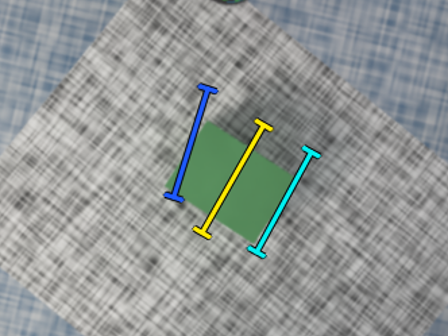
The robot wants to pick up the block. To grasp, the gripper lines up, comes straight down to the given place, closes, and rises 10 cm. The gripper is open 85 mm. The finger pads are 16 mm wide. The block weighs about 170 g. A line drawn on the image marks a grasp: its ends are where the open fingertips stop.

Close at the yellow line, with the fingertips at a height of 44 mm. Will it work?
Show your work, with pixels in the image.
Open fingertips: [202, 232] and [263, 125]
Way in: clear.
The fingers overlap it by 4 mm from their tips.
Width at the pads: 53 mm
Once gripped, the pads press on it head-on.
Weight: about 170 g
Center of mass: [230, 179], 1 mm horizontally from the middle of where it's gripped
The pads can hold that.
Answer: Yes.
